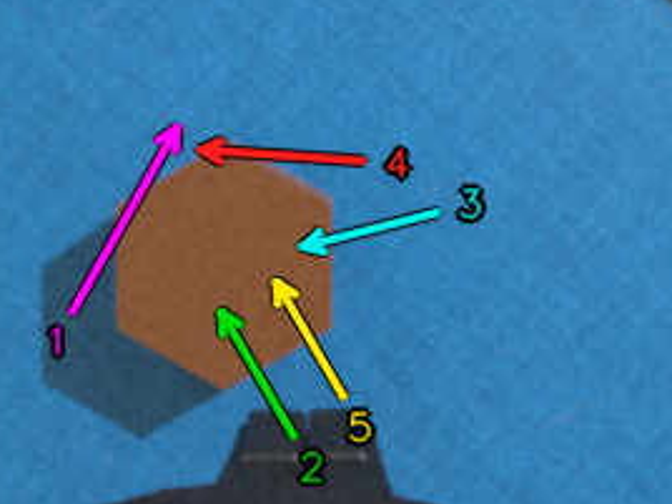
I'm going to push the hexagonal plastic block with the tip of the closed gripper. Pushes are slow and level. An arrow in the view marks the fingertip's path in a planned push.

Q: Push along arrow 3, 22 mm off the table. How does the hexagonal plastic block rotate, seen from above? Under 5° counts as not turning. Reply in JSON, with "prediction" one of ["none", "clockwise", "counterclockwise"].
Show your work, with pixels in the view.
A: The push goes from (437, 212) to (302, 246).
In the view, it goes mostly left.
The center of mass is at (229, 260). Projected to the push's height, it's at (226, 264).
The push's line passes through the center of mass.
Pushing left, through the center of mass, slides it with almost no turn.
Answer: {"prediction": "none"}
